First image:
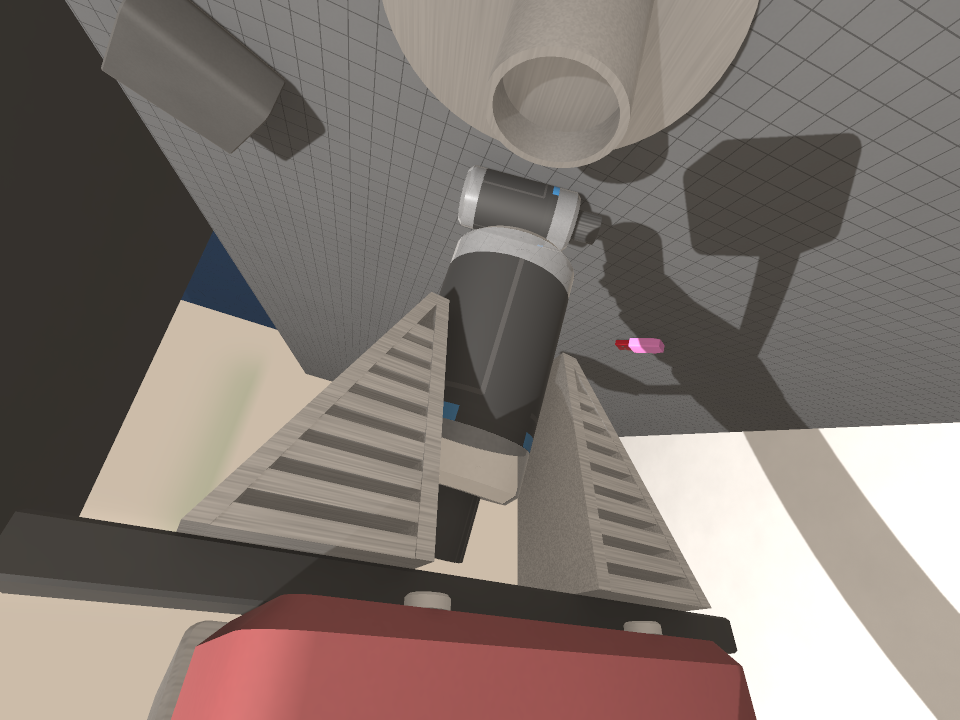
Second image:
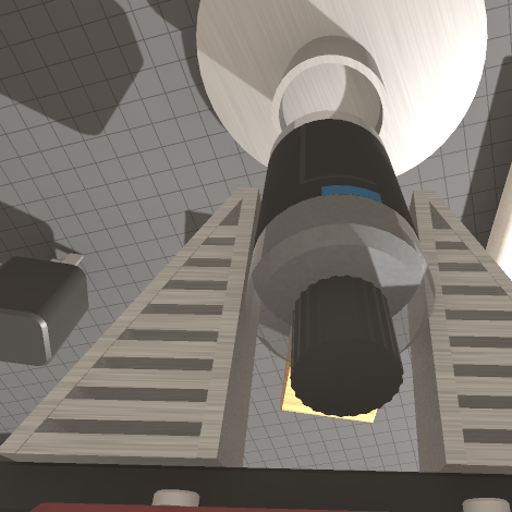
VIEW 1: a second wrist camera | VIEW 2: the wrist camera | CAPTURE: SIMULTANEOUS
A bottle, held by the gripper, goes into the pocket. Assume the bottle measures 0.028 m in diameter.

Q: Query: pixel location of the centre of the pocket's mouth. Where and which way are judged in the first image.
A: (554, 116)

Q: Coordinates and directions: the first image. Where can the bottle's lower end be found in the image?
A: (516, 259)

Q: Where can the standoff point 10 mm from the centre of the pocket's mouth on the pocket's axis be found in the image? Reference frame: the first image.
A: (545, 148)

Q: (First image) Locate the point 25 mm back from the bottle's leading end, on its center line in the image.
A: (486, 356)

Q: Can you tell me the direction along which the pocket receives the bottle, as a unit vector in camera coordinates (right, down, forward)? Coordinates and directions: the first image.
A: [0.25, -0.93, 0.26]

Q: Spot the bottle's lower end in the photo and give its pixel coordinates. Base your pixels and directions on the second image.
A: (328, 165)

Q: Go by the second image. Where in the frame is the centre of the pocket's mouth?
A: (330, 117)

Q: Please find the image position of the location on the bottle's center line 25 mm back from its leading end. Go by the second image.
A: (332, 217)

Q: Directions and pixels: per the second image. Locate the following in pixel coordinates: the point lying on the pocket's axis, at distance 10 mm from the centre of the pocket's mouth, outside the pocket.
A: (330, 126)

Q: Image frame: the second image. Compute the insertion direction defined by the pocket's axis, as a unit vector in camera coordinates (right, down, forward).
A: [0.02, -0.48, 0.87]

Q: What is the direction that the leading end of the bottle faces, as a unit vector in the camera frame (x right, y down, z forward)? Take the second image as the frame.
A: [-0.03, -0.51, 0.86]

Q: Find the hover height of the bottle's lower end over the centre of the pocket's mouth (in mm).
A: 41.6

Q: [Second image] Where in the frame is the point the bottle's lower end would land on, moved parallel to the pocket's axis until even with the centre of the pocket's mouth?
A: (330, 116)

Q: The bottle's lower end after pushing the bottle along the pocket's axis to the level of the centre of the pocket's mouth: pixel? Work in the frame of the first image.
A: (553, 117)

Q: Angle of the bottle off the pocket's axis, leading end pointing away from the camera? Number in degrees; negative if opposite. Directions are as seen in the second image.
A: -2

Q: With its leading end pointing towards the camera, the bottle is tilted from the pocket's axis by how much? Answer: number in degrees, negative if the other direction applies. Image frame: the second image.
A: 2

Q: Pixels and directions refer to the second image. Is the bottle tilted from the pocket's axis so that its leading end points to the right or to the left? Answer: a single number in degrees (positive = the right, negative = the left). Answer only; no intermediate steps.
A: -3

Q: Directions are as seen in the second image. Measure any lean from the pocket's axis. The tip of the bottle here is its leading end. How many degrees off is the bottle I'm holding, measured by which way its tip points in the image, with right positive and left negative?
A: -3°
